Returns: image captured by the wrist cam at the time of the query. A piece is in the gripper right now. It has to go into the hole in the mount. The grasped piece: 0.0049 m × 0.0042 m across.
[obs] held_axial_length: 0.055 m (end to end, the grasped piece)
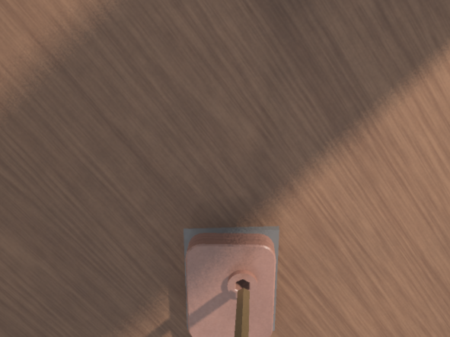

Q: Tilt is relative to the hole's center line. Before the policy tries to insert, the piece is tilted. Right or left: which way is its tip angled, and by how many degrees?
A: Right, 2 degrees
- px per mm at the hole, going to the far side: 2.4
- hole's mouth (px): [242, 286]
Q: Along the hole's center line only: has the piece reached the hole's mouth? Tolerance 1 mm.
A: no
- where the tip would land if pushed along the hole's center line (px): [243, 286]
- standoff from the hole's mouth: 3.9 mm
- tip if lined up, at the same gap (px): [242, 293]
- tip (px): [243, 293]
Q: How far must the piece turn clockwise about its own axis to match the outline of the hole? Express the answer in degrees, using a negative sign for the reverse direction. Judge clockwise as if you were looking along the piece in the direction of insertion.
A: 0
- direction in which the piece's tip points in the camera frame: [0.05, -0.30, 0.95]
